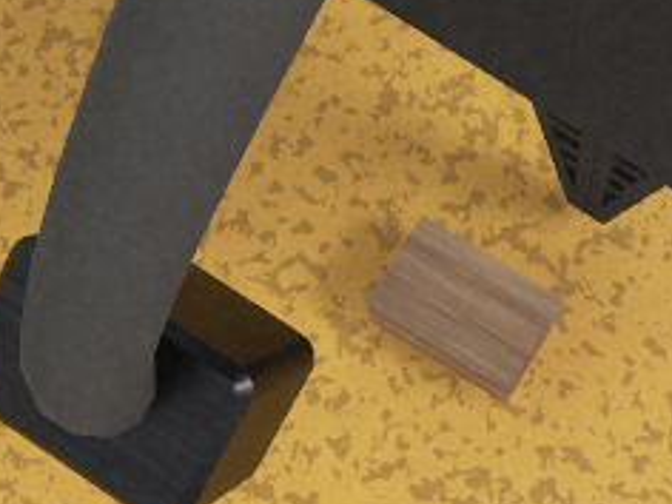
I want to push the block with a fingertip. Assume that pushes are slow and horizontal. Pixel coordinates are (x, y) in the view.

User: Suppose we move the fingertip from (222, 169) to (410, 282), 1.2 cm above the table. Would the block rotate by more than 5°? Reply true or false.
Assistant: false
